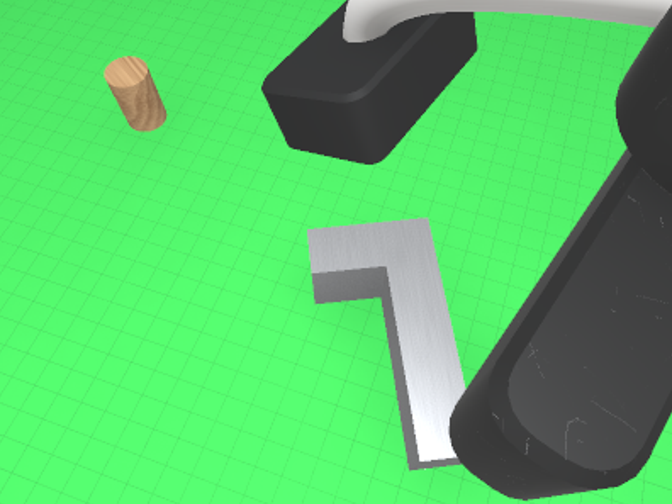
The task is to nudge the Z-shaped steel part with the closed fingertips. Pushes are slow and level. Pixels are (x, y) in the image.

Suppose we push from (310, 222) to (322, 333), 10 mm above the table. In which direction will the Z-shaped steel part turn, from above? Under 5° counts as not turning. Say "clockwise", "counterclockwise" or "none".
counterclockwise
